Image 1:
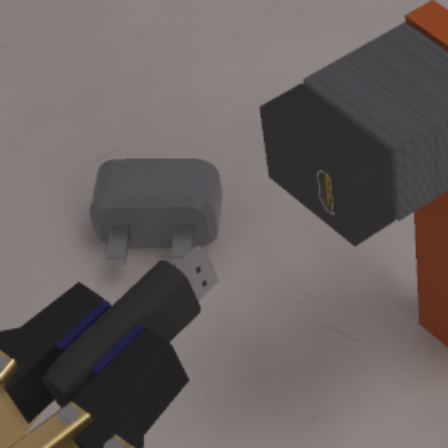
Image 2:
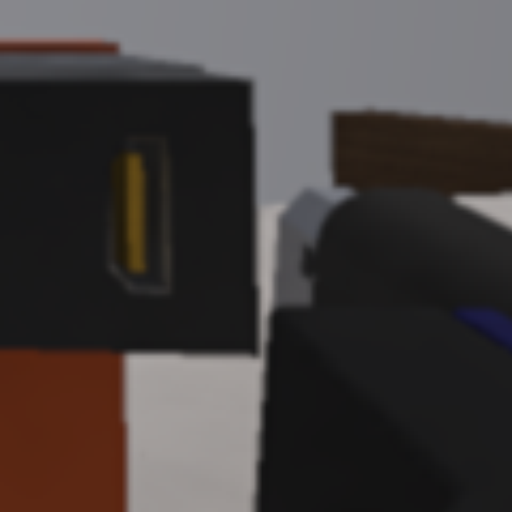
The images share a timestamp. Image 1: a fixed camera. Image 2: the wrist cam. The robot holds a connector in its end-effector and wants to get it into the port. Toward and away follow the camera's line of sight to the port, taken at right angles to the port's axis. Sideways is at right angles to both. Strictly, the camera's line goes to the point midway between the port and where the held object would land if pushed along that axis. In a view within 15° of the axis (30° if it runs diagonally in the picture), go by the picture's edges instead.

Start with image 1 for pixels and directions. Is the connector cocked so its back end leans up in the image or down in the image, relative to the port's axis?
Down

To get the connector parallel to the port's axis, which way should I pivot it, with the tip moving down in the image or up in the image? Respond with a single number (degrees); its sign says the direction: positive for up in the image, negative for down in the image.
-12

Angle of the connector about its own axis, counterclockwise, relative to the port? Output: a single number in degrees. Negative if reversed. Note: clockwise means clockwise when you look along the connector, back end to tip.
-1

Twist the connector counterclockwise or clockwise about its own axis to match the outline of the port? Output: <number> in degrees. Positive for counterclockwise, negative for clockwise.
1

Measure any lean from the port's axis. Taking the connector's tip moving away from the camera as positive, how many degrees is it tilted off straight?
-3°

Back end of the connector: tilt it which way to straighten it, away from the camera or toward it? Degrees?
Toward the camera, 3°

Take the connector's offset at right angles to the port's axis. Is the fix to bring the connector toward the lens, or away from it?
Away from the lens, 1 mm.

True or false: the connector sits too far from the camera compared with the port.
False
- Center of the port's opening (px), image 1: (325, 191)
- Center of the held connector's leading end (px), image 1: (206, 261)
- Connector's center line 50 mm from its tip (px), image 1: (62, 400)
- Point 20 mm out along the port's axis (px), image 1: (265, 227)
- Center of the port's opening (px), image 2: (137, 214)
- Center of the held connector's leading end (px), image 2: (303, 282)
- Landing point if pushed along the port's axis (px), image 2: (140, 201)
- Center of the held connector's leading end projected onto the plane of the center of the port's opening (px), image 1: (325, 188)

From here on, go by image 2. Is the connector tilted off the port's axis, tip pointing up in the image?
Yes

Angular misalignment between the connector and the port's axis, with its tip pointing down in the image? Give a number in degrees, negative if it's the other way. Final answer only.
-5
